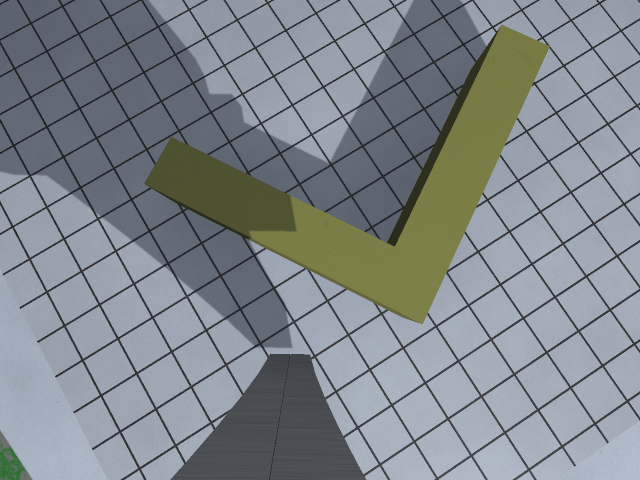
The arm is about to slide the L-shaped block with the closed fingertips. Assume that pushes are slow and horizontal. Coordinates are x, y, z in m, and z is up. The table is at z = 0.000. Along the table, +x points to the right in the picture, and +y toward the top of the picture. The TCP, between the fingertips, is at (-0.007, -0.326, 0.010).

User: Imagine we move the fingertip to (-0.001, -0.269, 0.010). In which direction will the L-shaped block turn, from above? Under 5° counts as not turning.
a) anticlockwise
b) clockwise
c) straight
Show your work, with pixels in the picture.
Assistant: The push goes from (290, 367) to (308, 206).
In the picture, it goes mostly up.
The center of mass is at (372, 197).
The push's line passes left of the center of mass.
Pushing up, left of the center of mass, turns it clockwise.
Answer: b
